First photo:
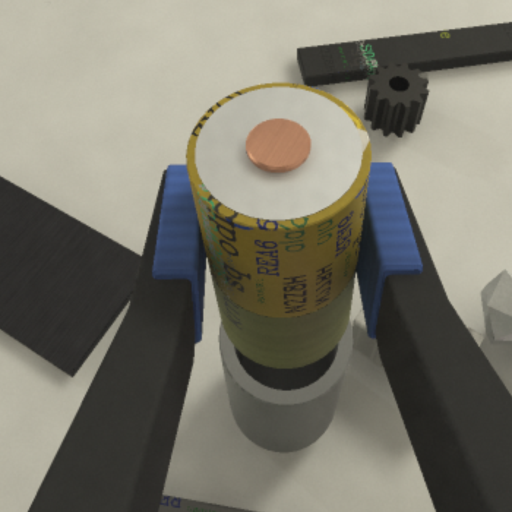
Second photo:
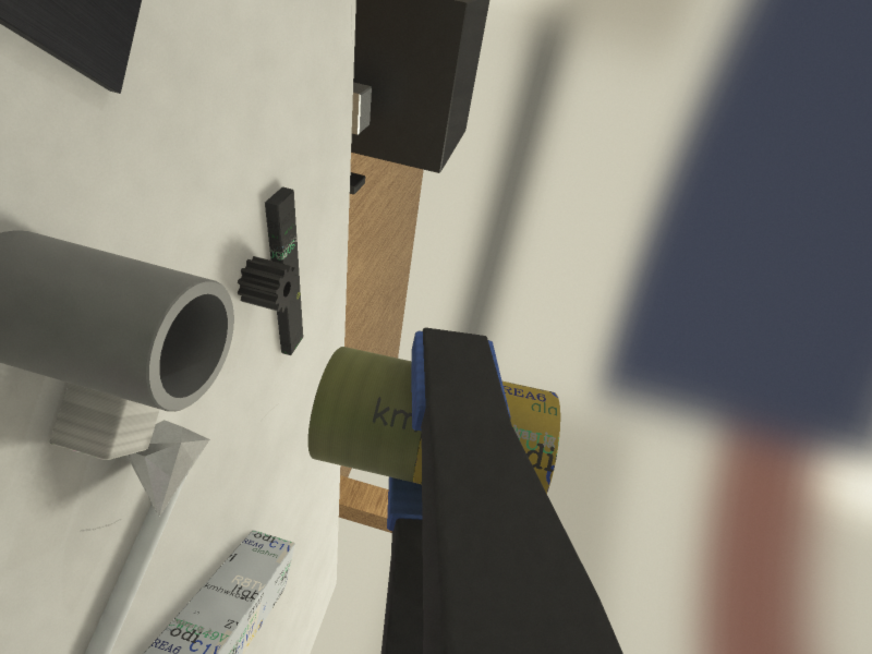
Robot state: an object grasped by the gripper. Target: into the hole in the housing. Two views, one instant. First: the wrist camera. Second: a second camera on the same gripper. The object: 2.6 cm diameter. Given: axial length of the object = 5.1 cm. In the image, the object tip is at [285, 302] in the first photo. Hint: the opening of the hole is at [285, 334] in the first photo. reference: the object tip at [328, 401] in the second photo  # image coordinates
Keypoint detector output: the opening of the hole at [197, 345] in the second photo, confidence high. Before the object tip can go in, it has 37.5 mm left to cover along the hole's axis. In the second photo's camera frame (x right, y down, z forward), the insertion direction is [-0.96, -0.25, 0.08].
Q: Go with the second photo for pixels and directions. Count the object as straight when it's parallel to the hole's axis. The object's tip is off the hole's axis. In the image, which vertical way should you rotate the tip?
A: Up

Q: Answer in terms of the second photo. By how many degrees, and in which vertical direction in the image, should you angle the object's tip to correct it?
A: 3° up

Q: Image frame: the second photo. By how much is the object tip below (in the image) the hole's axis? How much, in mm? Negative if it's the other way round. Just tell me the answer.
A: +4.2

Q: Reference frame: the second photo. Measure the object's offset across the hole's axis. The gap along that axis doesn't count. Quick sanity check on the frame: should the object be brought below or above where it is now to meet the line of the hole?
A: Above

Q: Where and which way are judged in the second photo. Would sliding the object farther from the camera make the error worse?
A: No
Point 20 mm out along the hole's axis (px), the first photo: [287, 302]
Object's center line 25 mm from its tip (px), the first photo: [282, 238]
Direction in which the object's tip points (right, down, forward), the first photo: [0.03, 0.67, 0.74]
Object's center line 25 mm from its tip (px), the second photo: [435, 425]
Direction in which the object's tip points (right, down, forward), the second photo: [-0.98, -0.21, 0.06]
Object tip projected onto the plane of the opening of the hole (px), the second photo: [177, 358]
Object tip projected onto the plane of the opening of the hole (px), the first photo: [282, 363]
